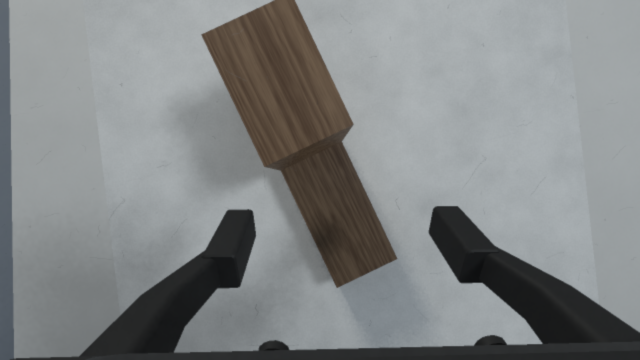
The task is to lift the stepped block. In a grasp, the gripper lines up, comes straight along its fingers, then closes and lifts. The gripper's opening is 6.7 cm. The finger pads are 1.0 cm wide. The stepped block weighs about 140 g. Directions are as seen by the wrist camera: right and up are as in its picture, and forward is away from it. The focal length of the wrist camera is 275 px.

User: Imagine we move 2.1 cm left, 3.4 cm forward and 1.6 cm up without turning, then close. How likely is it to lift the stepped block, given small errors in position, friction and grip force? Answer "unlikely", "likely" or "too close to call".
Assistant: unlikely
